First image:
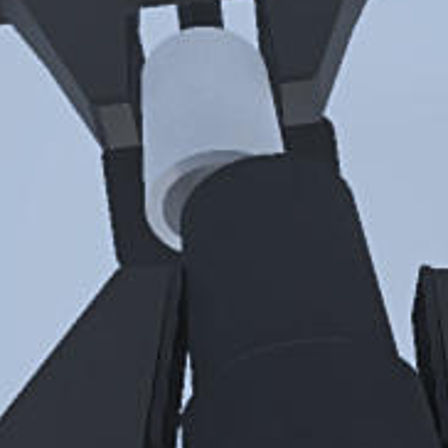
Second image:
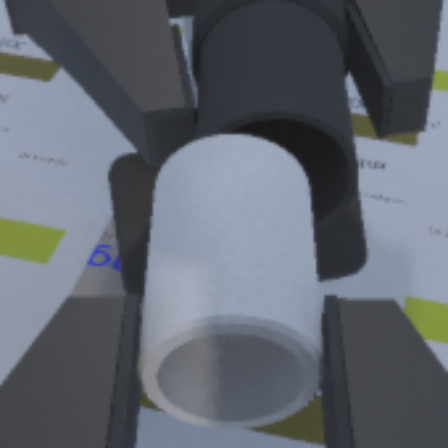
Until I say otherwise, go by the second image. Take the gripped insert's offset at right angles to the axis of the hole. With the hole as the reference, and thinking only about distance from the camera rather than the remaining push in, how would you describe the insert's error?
Closer to the camera than the target
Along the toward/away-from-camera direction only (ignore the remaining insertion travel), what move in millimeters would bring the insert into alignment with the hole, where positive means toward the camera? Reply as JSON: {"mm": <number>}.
{"mm": -3.2}
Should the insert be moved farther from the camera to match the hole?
Yes
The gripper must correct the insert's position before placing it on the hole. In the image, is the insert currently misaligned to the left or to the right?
To the left
